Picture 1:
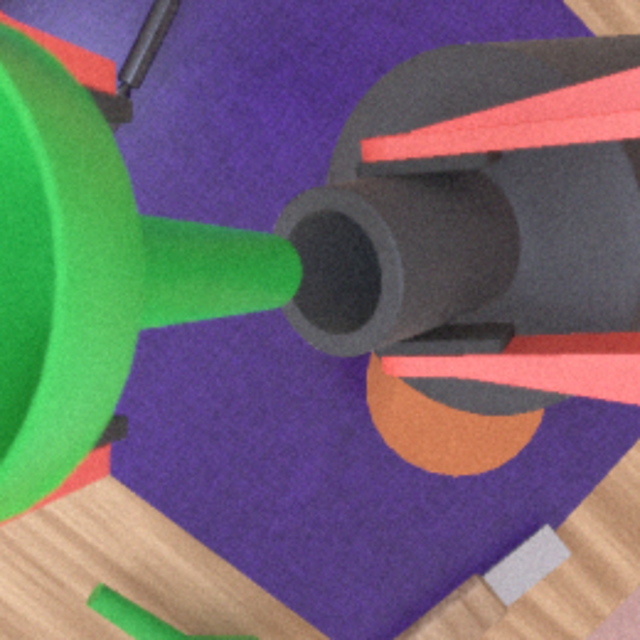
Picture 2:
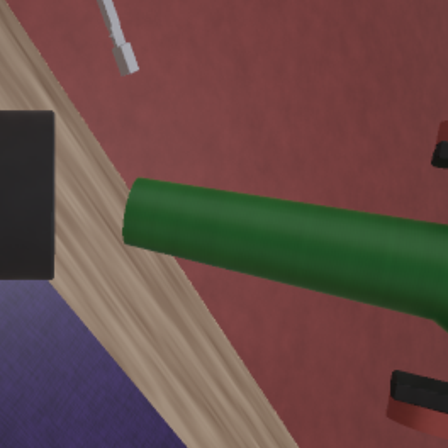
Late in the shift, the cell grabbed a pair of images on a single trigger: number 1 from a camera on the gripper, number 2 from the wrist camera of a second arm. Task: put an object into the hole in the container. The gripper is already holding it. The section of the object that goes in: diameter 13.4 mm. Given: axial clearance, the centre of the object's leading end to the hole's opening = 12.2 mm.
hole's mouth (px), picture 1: [331, 272]
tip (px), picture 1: [266, 271]
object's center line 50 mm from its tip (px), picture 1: [60, 272]
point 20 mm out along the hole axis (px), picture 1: [236, 299]
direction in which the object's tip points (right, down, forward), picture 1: [0.41, -0.03, 0.91]
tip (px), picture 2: [133, 211]
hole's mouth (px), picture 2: [54, 195]
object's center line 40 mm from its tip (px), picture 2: [407, 265]
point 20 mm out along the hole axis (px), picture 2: [184, 196]
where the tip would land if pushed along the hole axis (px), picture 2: [54, 210]
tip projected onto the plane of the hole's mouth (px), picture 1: [322, 256]
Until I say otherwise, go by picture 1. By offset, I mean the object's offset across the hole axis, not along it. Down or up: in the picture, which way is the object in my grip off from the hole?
up
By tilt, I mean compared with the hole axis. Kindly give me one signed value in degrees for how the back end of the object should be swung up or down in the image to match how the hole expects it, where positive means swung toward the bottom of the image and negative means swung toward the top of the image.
+6°
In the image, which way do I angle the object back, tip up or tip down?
Tip up
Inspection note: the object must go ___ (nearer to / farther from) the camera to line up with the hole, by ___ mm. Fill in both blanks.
Nearer to, 0.8 mm
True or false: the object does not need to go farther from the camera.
True
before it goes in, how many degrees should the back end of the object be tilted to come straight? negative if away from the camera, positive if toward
-22°
